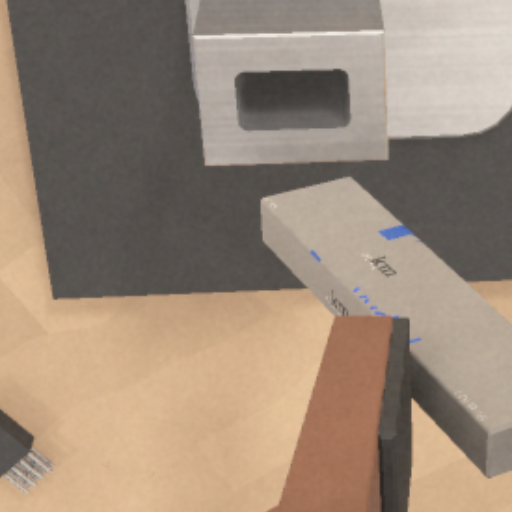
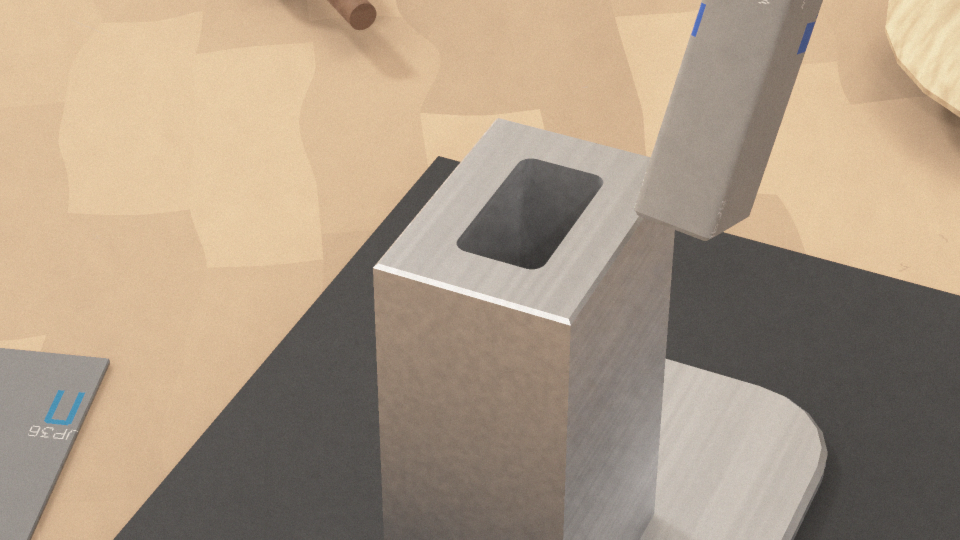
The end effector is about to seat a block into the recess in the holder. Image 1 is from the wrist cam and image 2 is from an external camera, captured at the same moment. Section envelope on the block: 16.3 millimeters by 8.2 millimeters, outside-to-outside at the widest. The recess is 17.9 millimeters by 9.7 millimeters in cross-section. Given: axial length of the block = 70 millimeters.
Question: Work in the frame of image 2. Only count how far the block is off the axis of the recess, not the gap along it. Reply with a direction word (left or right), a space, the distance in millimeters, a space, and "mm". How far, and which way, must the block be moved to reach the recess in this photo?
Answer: left 16.2 mm
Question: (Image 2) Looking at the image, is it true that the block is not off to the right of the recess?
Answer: No
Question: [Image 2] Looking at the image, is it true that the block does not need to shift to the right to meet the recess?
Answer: Yes
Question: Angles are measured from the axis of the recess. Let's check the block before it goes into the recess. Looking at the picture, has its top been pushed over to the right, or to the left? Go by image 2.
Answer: Right
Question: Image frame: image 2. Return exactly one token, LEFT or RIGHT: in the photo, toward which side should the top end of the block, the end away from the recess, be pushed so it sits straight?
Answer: LEFT
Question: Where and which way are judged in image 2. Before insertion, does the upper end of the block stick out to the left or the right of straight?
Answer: right
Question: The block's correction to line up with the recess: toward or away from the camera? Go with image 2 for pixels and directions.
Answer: Away
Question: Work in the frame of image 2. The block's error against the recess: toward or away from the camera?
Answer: Toward
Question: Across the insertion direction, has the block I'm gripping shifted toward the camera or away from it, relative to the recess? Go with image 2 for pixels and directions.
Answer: It has shifted toward the camera.
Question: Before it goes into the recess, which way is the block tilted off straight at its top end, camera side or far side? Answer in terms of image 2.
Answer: Far side
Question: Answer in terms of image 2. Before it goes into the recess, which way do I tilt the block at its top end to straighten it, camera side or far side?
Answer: Camera side
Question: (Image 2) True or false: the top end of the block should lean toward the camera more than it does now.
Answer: True
